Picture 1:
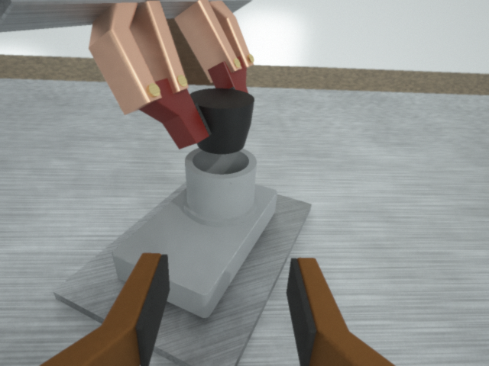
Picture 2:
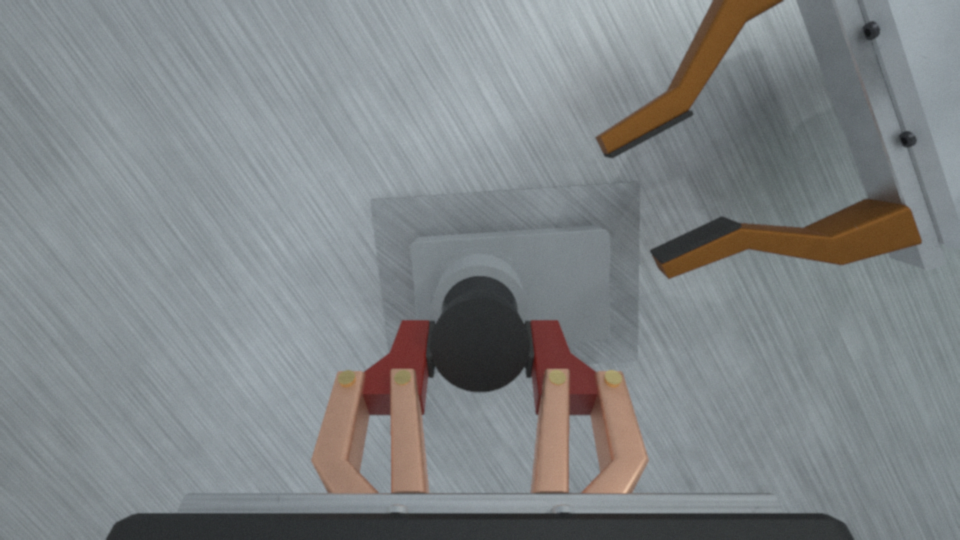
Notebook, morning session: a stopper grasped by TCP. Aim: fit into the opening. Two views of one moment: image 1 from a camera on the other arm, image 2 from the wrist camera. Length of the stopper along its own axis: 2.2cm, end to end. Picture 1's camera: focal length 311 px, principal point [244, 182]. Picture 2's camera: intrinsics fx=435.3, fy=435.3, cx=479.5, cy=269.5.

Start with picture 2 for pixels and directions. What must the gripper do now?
It's lined up and straight, so slide it straight in.
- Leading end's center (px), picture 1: [220, 143]
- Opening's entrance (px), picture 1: [221, 159]
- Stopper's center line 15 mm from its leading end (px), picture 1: [221, 113]
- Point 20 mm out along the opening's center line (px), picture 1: [221, 121]
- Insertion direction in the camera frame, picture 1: [-0.05, 0.84, 0.54]
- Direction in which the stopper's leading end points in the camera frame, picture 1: [-0.05, 0.84, 0.54]
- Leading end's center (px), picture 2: [480, 321]
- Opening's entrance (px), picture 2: [479, 313]
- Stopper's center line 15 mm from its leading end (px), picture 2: [480, 337]
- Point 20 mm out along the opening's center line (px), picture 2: [479, 333]
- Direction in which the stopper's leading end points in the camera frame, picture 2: [0.00, -0.22, 0.98]
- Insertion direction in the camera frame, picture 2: [0.00, -0.22, 0.98]
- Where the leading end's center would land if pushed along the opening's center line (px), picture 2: [480, 313]
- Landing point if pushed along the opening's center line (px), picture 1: [220, 160]
